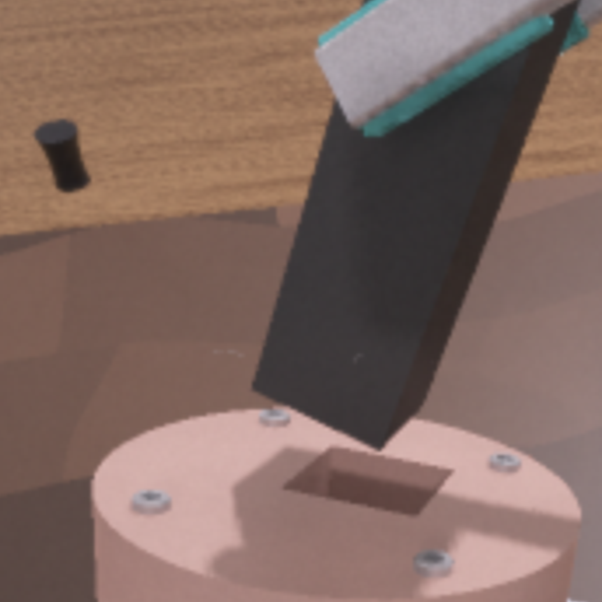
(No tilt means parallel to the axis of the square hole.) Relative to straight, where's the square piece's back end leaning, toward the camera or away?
It's leaning toward the camera.
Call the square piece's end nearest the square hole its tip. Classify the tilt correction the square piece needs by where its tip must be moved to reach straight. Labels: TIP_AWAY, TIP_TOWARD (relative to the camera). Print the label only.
TIP_TOWARD
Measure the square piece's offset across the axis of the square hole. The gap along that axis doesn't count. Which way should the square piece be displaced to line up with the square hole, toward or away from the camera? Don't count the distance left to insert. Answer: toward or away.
toward
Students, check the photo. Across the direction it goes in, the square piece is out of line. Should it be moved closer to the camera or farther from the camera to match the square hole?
Closer
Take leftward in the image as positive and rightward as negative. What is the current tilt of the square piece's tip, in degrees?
14°
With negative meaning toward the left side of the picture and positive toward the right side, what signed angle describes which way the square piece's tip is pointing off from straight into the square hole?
-14°
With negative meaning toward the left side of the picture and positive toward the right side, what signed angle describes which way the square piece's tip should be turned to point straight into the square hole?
+14°
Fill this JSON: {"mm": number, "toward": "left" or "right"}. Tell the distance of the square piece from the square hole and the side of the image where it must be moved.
{"mm": 6.0, "toward": "right"}
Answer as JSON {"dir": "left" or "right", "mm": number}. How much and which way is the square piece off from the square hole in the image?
{"dir": "left", "mm": 6.0}
